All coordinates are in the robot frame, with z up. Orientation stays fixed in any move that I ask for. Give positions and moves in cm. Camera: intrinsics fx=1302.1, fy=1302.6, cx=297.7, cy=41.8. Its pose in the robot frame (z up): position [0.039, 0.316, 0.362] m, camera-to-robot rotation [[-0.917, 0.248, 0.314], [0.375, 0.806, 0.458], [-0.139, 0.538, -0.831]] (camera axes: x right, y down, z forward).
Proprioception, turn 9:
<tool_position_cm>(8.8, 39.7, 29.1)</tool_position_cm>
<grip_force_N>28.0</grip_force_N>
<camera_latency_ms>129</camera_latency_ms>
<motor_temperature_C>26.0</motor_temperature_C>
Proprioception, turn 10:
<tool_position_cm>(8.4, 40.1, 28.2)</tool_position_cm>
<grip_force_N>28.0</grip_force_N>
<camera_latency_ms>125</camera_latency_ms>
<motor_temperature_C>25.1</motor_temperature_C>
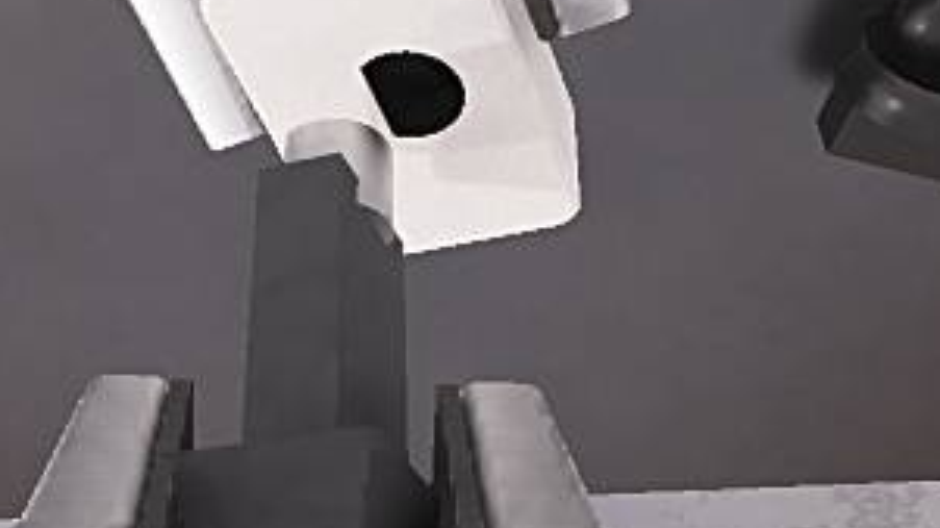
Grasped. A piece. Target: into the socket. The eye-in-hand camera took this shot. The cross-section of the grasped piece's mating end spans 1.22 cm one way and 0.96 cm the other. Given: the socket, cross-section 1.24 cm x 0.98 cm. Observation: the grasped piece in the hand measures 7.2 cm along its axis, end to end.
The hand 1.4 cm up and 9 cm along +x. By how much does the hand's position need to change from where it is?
(9.0, 0.0, 1.4)
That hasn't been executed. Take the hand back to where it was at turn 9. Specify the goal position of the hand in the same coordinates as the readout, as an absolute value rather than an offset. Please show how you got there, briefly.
Now at (8.4, 40.1, 28.2)
Move by (0.4, -0.4, 0.9)
x: 8.4 + 0.4 = 8.8
y: 40.1 - 0.4 = 39.7
z: 28.2 + 0.9 = 29.1
Answer: (8.8, 39.7, 29.1)
